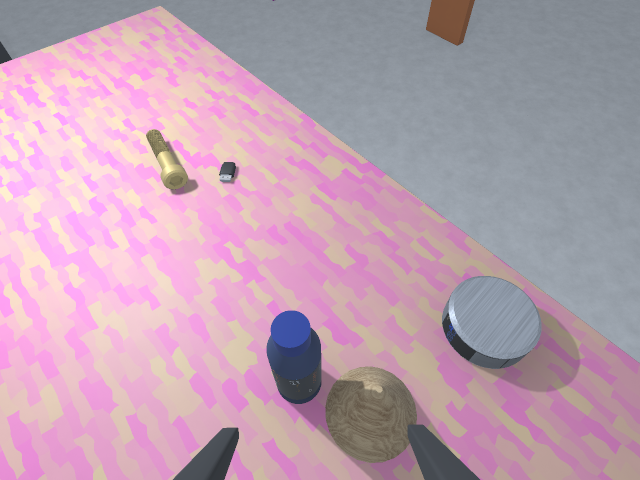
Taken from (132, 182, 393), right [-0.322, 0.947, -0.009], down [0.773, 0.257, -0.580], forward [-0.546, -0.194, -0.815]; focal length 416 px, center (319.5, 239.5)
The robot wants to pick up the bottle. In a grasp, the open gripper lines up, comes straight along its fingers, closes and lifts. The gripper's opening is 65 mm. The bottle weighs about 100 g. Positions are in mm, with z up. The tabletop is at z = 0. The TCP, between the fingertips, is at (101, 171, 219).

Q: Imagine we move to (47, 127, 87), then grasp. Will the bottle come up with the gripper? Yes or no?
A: No

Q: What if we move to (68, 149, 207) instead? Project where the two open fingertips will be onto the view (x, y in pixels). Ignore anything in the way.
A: (230, 349) and (371, 347)

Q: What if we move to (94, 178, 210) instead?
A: (265, 426) and (424, 423)

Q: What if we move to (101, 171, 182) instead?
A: (252, 450) and (394, 447)

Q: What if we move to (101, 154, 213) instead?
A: (203, 422) and (364, 419)

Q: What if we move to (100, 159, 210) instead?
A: (217, 426) and (376, 424)

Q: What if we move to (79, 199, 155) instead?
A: (324, 434) and (448, 432)

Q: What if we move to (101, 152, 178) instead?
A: (217, 437) and (354, 435)
